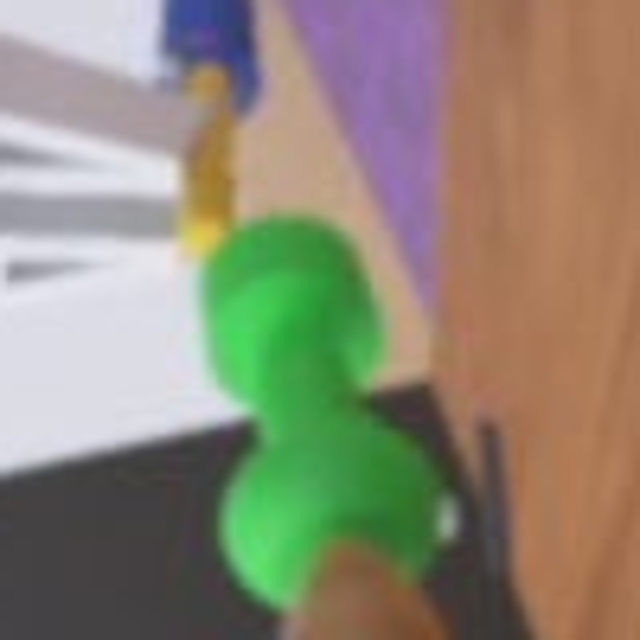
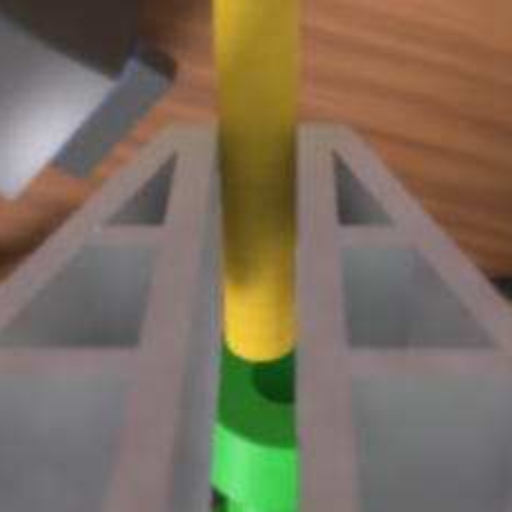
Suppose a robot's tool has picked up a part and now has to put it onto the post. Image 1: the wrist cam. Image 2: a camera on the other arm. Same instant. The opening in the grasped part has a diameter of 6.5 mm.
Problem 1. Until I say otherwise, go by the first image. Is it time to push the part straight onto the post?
Not yet. Tilt the part's tail end 5 degrees to the left and 4 degrees nearer to the camera, pivoting on its leading end. Shift the part 7 mm to the left and 2 mm further from the camera. Then guide it straight on.
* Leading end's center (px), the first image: (280, 284)
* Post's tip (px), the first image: (208, 246)
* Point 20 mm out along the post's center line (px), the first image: (208, 348)
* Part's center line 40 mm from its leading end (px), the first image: (347, 581)
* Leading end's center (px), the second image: (284, 377)
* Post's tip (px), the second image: (261, 341)
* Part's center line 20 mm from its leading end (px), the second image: (271, 497)
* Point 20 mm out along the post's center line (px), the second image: (263, 492)
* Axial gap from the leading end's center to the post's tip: 11 mm
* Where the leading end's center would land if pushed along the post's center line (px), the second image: (284, 287)
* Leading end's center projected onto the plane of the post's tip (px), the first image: (275, 229)
